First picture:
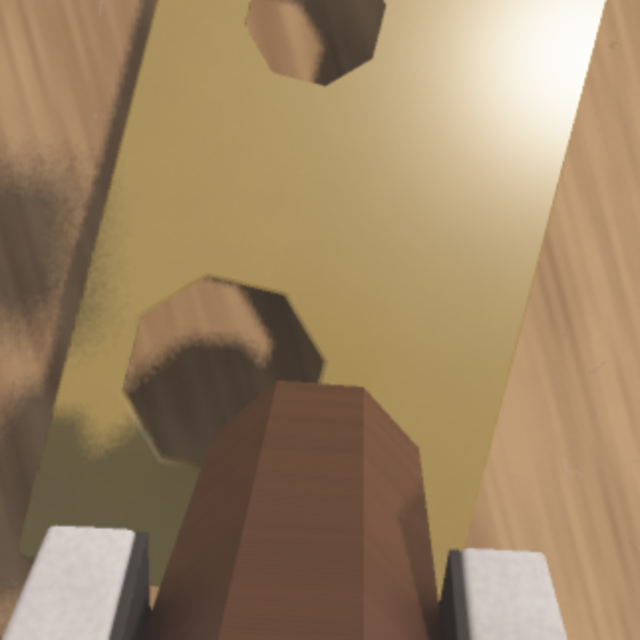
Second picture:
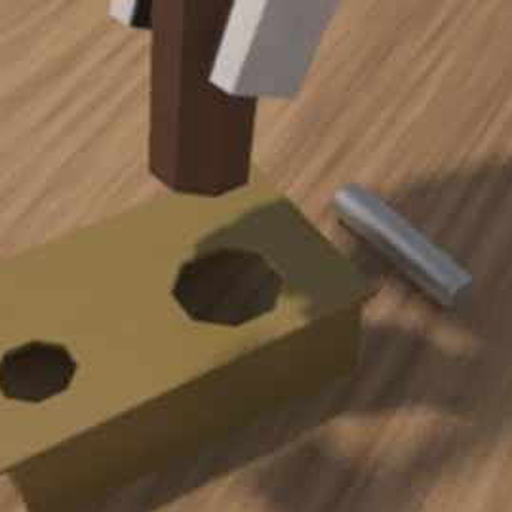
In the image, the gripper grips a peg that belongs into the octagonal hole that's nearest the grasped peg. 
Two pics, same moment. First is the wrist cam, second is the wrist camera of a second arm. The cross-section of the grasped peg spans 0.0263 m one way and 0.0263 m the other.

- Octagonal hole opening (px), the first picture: (222, 377)
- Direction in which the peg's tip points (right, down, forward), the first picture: [0.00, -0.16, 0.99]
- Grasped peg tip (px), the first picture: (313, 481)
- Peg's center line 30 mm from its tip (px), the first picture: (298, 629)
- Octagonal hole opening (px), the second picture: (227, 284)
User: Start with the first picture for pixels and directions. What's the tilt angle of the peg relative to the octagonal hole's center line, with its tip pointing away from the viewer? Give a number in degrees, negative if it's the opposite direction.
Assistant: -8
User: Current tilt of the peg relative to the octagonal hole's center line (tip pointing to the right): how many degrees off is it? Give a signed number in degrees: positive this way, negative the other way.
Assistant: 0
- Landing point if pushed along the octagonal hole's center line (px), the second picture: (206, 249)
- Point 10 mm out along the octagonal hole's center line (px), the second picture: (225, 258)
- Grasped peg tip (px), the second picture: (199, 166)
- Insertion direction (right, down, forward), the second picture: [-0.01, 0.59, 0.81]
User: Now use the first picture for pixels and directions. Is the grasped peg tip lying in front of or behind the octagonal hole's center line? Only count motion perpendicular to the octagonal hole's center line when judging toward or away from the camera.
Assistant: Behind
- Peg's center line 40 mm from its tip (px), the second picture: (210, 20)
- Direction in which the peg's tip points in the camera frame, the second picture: [-0.13, 0.64, 0.76]
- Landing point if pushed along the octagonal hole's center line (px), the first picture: (315, 415)
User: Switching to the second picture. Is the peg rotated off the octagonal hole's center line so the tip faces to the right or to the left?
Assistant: Left
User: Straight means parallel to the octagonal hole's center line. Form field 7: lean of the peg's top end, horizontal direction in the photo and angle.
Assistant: Right, 7°
